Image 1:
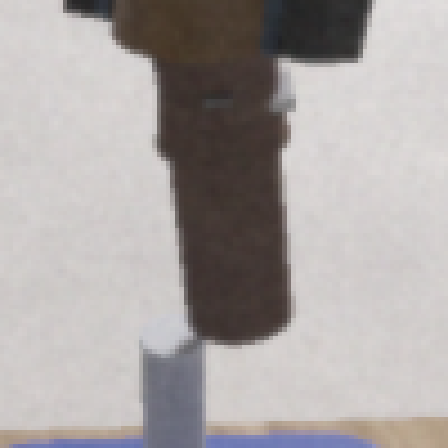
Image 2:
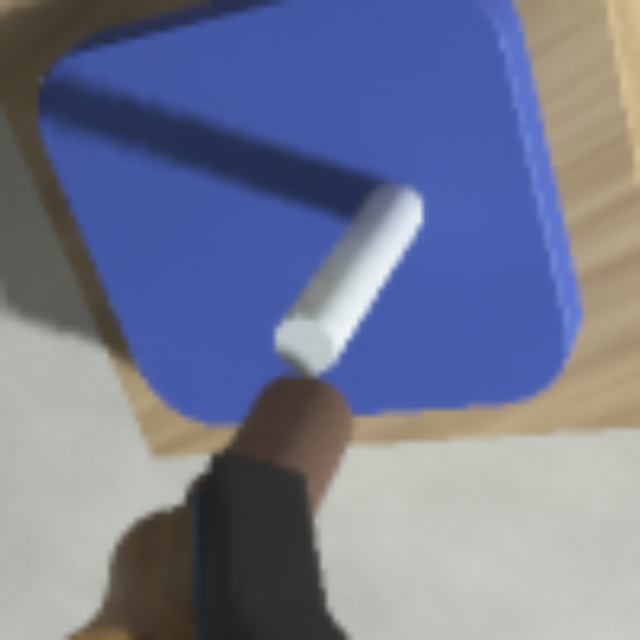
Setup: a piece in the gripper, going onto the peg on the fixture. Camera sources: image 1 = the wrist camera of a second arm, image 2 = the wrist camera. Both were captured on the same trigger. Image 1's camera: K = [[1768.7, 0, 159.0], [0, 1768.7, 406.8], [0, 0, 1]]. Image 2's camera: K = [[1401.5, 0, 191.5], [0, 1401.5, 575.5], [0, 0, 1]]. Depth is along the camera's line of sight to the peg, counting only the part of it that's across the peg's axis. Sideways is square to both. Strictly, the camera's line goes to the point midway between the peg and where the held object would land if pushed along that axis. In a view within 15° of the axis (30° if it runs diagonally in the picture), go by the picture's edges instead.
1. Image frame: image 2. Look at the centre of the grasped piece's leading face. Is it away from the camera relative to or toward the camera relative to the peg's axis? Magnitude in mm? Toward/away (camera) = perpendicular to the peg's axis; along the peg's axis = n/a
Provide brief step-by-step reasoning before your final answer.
Image 2: leading end at [303, 419], peg at [304, 346]
Image 1: leading end at [240, 317], peg at [172, 334]
Let g be the gap along the axis, d the offset away from image 2's camera, and s the offset to the right in image 2
s ≈ 4.8 mm
In image 2 it looks 7.6 mm out along the axis: 0.62 g + 0.78 d - 0.02 s = 7.6
In image 1 it looks 1.8 mm out along the axis: 0.76 g - 0.45 d + 0.46 s = 1.8
Solving: g = 3.6 mm, d = 7.0 mm
So: away, 7.0 mm

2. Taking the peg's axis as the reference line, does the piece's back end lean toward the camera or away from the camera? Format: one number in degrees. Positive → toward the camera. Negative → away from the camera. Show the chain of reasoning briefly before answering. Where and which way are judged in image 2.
If it were straight, the piece would be seen about 41° from end-on
It's seen about 32° from end-on
Its back end leans 41 - 32 = 9° toward the camera, so its leading end points away from the camera
So: 9

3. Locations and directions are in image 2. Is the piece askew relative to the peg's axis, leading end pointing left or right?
left
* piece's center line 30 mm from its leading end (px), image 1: [218, 93]
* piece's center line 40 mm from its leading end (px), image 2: [205, 602]
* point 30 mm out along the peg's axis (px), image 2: [209, 490]
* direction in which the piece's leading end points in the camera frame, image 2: [0.32, -0.56, 0.76]
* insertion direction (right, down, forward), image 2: [0.40, -0.63, 0.66]
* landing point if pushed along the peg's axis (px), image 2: [313, 403]
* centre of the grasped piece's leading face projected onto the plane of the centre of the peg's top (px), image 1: [239, 340]

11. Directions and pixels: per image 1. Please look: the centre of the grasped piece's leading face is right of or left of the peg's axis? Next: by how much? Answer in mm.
right, 8.4 mm
